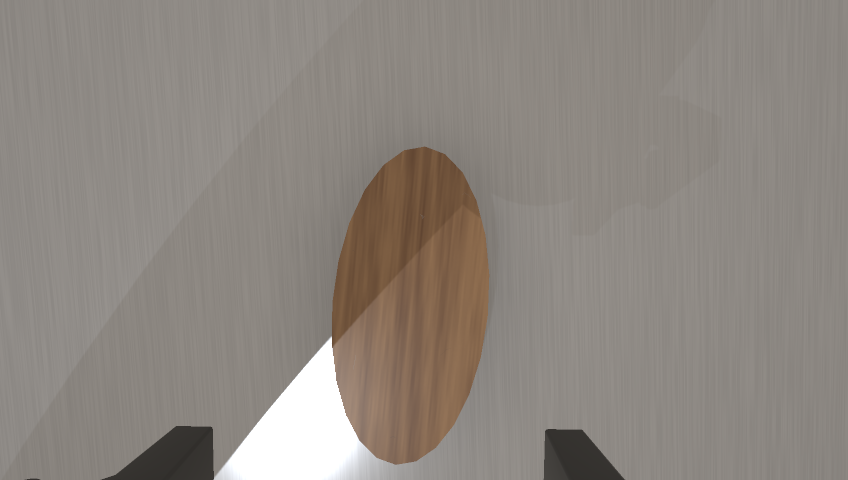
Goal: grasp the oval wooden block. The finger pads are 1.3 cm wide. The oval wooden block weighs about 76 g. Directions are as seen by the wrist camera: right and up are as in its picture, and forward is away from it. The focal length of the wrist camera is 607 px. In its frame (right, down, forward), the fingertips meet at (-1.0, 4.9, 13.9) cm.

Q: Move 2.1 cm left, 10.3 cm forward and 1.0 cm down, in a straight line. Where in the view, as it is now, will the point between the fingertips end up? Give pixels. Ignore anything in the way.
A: (346, 389)

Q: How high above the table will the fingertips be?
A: 1.4 cm

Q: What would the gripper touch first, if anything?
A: The oval wooden block
